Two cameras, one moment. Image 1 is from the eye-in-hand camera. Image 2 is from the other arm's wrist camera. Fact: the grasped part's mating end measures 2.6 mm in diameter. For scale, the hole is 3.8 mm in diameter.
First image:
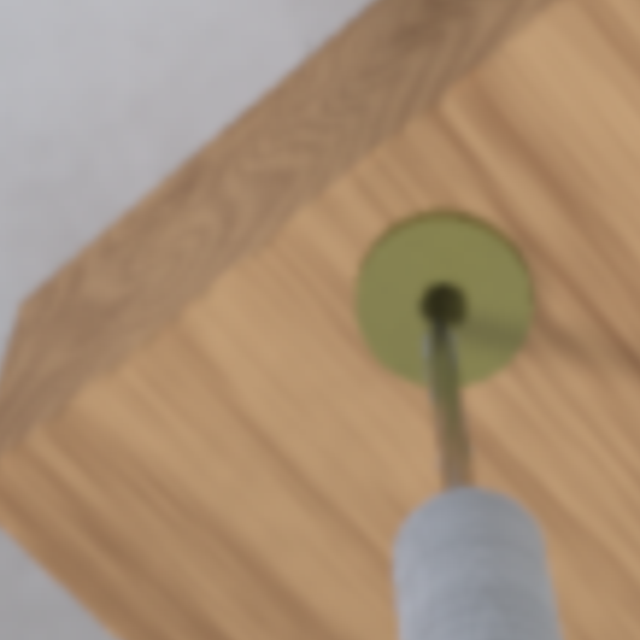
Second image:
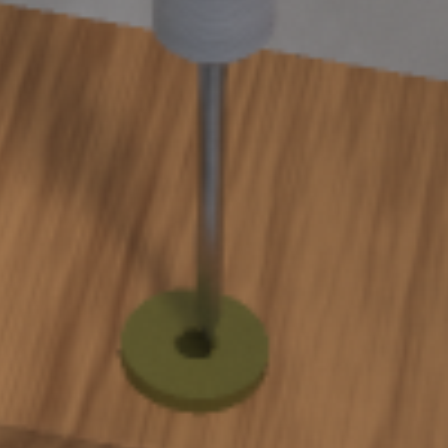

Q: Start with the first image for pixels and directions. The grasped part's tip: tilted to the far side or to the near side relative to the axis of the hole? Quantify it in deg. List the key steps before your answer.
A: If it were straight, the grasped part would be seen about 25° from end-on
It's seen about 24° from end-on
Its tail end leans 25 - 24 = 1° to the near side, so its tip points to the far side
Final answer: 1° to the far side
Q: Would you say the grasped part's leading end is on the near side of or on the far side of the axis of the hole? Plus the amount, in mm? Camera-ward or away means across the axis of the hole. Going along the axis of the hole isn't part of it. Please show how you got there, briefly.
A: The first image: tip at (435, 319), hole at (443, 307)
The second image: tip at (208, 340), hole at (195, 342)
Let g be the gap along the axis, d the offset away from the first image's camera, and s the offset to the right in the first image
s ≈ -0.6 mm
In the first image it looks 1.0 mm out along the axis: 0.42 g + 0.91 d = 1.0
In the second image it looks 0.3 mm out along the axis: 0.68 g + 0.5 d + 0.54 s = 0.3
Solving: g = 0.2 mm, d = 1.0 mm
Final answer: 1.0 mm to the far side
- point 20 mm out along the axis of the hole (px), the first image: (438, 424)
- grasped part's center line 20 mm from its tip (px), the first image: (451, 433)
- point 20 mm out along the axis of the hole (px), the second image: (212, 196)
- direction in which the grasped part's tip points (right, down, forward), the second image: [0.00, 0.73, 0.69]
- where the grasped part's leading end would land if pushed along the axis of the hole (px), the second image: (208, 342)
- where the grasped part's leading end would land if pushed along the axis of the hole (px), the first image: (435, 318)
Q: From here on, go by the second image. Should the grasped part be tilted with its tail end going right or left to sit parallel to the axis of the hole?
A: right
